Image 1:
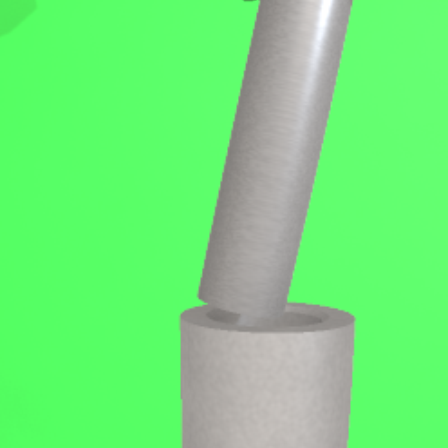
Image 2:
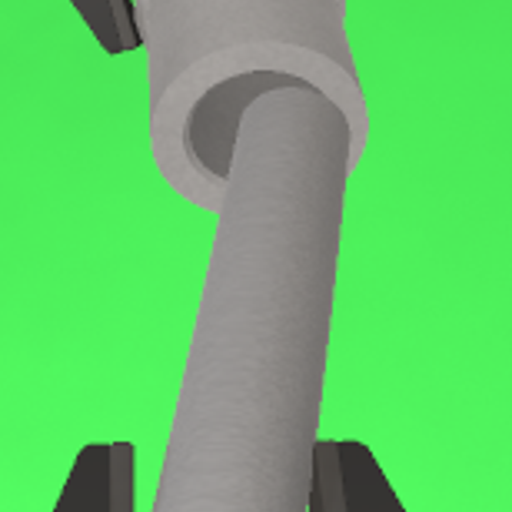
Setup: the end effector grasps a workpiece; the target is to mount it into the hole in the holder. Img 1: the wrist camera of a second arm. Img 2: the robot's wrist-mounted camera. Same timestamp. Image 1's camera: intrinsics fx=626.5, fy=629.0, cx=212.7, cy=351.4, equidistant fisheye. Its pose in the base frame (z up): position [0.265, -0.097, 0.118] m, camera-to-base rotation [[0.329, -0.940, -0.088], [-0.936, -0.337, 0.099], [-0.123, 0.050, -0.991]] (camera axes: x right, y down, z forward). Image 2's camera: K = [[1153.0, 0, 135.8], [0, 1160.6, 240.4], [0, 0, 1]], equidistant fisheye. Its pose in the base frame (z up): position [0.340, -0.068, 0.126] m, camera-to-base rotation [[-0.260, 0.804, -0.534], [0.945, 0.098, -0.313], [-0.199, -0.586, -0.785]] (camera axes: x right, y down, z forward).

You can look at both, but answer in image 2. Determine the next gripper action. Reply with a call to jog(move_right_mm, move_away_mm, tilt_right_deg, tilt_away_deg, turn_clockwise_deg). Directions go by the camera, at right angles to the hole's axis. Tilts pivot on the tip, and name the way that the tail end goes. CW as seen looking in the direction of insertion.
jog(-3.5, 0.5, 12, 1, 0)

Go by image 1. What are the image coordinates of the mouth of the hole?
[267, 314]

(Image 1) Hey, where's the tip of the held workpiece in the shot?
[240, 304]

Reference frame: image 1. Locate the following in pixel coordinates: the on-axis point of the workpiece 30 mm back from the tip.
[290, 74]

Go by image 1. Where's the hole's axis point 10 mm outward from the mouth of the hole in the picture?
[268, 237]

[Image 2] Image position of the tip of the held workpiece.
[294, 133]

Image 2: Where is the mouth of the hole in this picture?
[260, 135]

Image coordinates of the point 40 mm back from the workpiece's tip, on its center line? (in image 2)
[241, 450]

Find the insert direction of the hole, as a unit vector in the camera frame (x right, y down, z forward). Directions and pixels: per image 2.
[-0.01, -0.67, 0.74]

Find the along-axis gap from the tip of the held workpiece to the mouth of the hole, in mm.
1.3 mm

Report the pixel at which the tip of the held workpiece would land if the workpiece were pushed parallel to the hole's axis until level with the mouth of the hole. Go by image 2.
[293, 125]

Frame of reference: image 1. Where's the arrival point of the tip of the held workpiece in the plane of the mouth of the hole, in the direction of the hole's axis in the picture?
[240, 314]
